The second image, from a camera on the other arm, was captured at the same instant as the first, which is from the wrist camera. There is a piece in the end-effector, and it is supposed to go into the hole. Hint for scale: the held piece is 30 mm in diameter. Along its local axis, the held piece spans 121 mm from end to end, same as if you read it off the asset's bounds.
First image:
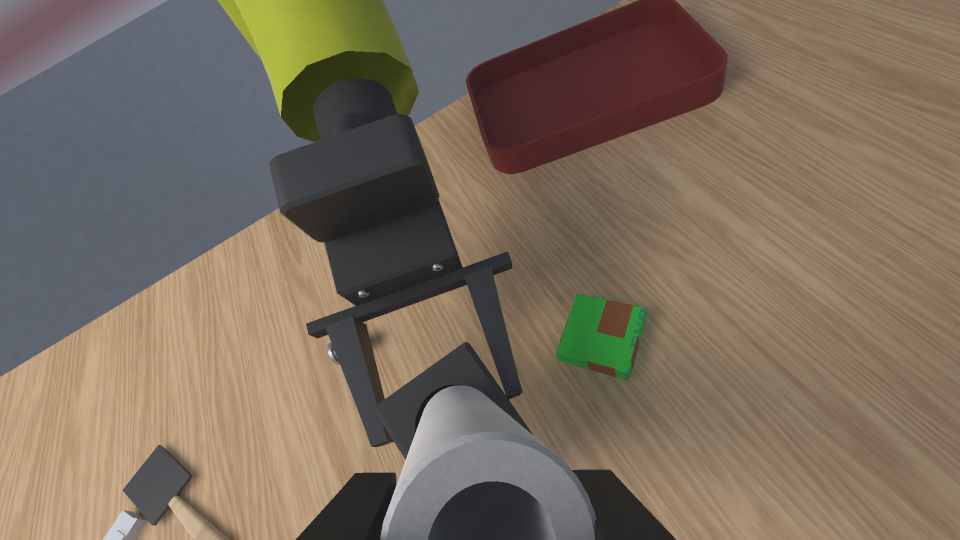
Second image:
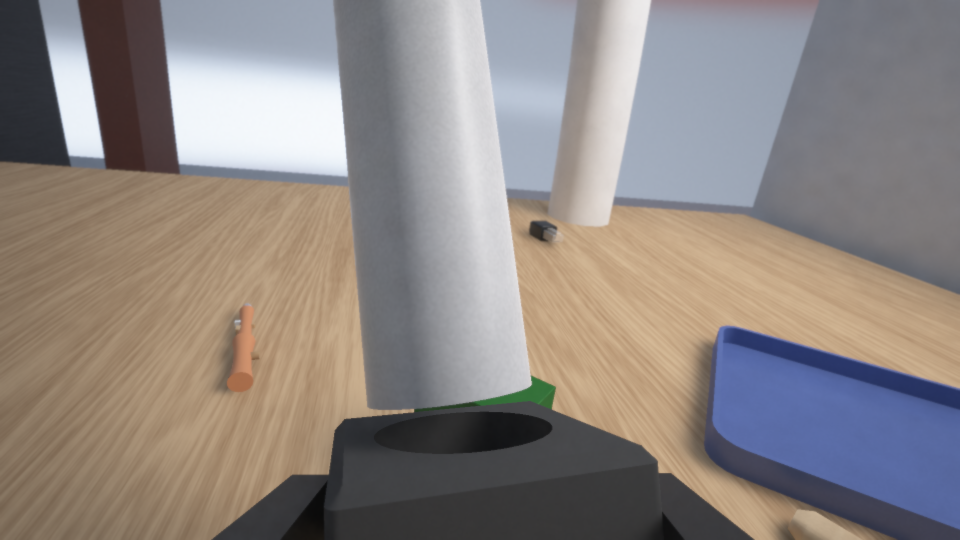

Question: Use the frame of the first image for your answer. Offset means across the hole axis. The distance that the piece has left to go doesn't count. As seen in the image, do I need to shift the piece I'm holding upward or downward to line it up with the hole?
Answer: downward
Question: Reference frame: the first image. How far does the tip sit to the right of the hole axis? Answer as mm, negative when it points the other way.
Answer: +1.9
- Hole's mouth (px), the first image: (455, 425)
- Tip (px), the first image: (459, 425)
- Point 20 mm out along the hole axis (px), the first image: (452, 433)
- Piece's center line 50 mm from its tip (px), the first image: (465, 450)
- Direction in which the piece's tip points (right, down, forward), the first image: [-0.09, 0.19, 0.98]
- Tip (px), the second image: (450, 393)
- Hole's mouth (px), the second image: (464, 428)
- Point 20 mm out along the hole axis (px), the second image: (459, 319)
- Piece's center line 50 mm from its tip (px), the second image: (422, 138)
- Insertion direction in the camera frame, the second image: [0.04, 0.99, -0.12]
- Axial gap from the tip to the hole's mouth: 6.5 mm
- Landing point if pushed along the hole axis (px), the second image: (451, 429)
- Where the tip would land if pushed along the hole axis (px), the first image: (460, 423)
